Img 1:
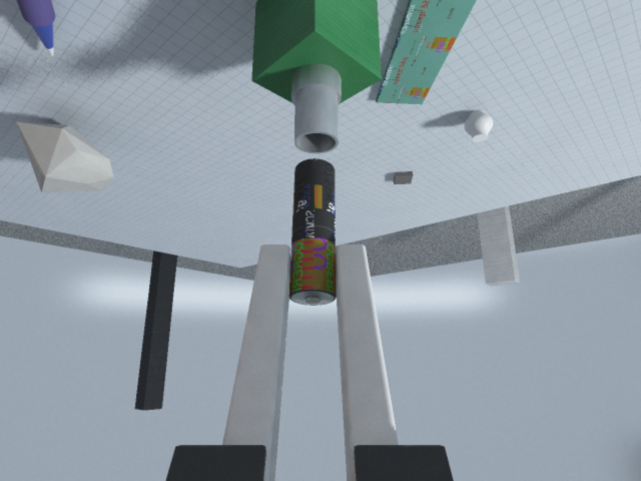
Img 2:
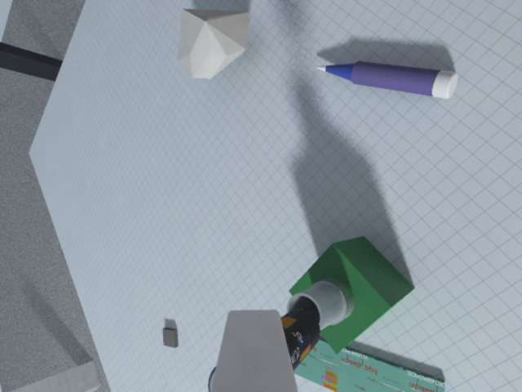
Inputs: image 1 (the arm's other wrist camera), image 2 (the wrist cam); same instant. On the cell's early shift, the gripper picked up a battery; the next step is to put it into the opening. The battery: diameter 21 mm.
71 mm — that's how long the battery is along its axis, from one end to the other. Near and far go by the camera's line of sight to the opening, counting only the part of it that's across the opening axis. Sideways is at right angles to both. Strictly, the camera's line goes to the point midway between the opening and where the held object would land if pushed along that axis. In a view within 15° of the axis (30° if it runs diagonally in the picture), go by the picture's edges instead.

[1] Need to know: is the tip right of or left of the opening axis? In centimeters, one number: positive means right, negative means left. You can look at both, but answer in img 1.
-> -0.08
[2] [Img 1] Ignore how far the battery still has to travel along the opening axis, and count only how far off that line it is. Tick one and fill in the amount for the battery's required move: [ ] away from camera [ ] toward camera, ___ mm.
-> Away from camera, 12.0 mm
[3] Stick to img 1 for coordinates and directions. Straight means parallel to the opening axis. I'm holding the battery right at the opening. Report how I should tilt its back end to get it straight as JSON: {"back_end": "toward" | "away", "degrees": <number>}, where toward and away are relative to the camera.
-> {"back_end": "away", "degrees": 11}
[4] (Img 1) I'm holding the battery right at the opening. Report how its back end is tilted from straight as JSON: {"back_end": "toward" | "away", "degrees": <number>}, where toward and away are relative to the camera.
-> {"back_end": "toward", "degrees": 11}
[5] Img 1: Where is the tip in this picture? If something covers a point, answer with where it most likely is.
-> (314, 170)
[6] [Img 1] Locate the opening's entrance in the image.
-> (316, 143)
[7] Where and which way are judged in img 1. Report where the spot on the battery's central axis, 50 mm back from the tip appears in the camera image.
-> (313, 257)
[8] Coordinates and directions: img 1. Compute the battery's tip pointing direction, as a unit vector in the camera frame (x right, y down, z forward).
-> [0.01, -0.88, 0.47]
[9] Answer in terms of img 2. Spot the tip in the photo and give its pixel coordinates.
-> (301, 328)
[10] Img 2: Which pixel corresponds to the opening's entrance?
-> (303, 314)
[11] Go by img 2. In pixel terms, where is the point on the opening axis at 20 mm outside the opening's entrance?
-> (285, 323)
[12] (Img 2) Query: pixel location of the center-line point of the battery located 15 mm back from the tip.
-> (290, 338)
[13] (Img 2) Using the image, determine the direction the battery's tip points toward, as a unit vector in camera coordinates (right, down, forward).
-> [0.46, 0.04, 0.89]
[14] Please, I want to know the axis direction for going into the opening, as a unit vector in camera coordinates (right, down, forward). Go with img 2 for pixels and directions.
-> [0.62, 0.02, 0.78]
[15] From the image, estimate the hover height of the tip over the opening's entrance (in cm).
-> 2.28 cm
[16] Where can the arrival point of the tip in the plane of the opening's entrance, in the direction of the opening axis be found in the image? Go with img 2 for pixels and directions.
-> (321, 316)
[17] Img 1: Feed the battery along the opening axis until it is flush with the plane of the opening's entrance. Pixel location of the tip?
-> (314, 132)
